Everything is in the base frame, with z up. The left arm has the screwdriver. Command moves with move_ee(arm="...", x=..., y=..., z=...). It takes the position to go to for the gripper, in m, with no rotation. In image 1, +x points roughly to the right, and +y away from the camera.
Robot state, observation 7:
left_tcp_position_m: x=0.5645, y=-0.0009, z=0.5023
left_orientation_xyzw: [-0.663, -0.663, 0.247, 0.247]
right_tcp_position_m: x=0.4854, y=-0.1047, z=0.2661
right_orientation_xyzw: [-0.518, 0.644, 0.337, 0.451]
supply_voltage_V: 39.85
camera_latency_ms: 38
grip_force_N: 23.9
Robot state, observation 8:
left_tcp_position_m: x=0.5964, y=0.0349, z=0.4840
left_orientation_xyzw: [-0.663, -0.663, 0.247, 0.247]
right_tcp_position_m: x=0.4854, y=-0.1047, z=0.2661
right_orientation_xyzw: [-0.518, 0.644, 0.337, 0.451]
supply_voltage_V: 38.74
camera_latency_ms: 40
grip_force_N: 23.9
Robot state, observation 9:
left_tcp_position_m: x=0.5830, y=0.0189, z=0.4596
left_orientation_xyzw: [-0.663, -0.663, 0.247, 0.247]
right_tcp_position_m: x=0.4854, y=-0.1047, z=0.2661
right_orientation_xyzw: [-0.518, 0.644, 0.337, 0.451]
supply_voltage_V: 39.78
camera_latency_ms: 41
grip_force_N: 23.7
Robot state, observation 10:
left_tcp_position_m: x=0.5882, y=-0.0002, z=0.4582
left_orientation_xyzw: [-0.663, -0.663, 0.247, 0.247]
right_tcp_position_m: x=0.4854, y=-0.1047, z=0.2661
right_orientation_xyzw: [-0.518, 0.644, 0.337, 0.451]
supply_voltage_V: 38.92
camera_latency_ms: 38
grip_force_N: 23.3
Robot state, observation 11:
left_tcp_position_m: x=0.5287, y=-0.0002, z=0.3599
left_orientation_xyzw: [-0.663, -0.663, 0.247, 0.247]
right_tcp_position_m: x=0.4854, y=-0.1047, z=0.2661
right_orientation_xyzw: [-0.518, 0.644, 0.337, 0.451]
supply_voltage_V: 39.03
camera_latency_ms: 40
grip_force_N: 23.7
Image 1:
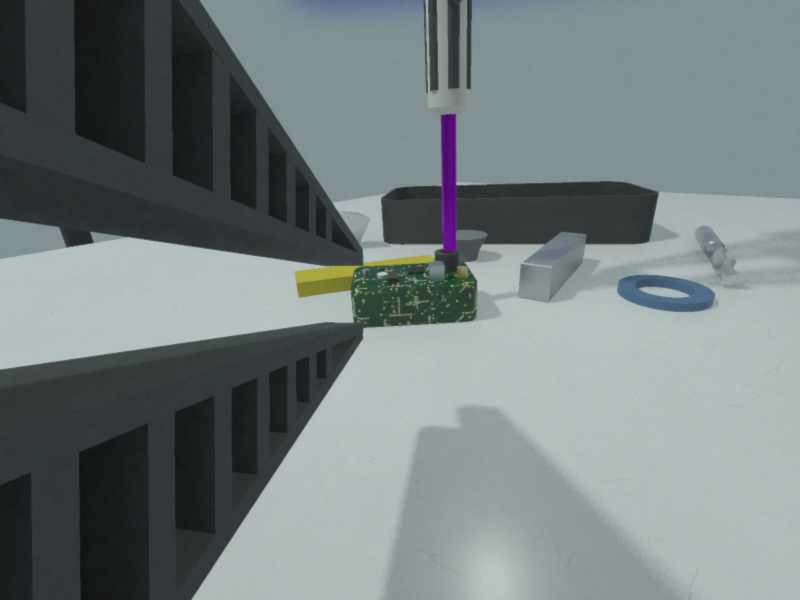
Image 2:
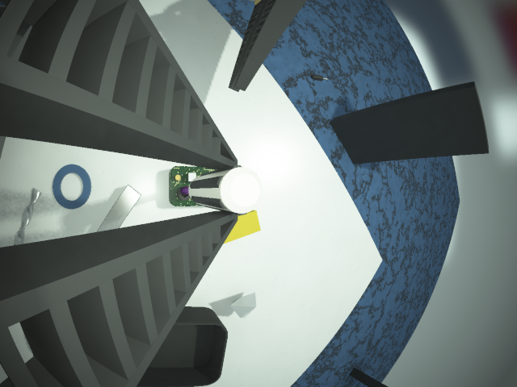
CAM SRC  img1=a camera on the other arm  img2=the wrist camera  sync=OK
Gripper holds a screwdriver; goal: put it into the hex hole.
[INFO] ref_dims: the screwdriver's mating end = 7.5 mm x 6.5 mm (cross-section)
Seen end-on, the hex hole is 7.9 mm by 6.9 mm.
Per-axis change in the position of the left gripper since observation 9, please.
x=-0.0543, y=-0.0191, z=-0.0997
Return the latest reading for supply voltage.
39.03 V
